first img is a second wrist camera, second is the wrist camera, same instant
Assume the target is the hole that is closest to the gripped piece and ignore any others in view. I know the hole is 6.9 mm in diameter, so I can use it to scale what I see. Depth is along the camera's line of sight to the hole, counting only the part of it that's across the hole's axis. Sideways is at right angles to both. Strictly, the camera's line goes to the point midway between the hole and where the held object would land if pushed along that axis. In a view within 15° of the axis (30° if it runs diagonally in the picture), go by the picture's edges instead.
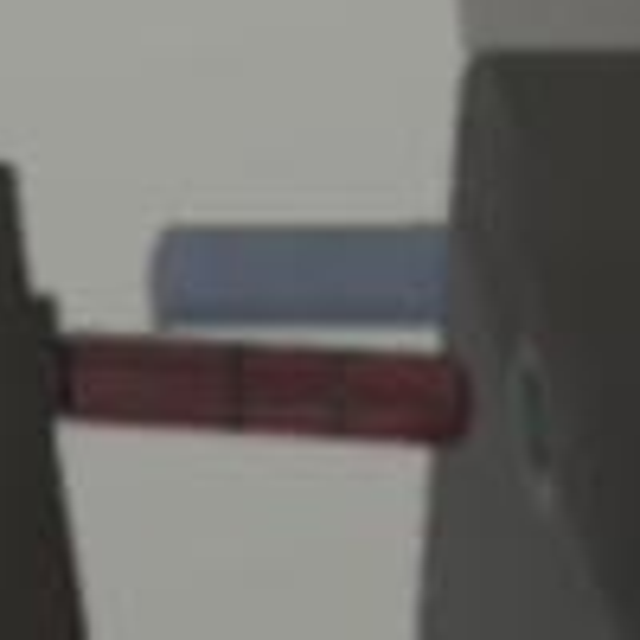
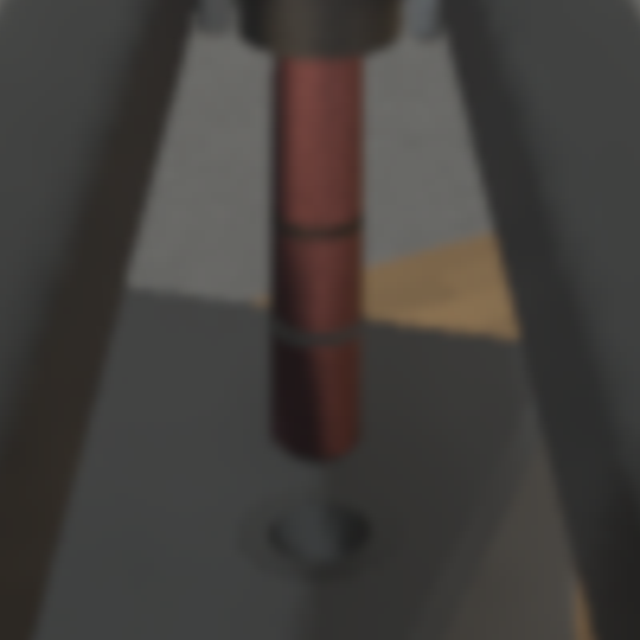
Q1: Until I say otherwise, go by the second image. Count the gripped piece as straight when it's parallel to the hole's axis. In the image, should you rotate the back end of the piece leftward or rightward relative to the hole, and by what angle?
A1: Leftward, 3.8°
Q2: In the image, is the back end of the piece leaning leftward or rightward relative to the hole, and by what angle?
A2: Rightward, 3.8°
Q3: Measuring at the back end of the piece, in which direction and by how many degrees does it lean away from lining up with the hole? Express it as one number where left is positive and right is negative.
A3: -3.8°
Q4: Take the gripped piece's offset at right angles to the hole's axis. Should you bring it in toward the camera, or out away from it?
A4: In toward the camera
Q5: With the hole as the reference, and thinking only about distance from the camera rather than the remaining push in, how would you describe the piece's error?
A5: Further from the camera than the target
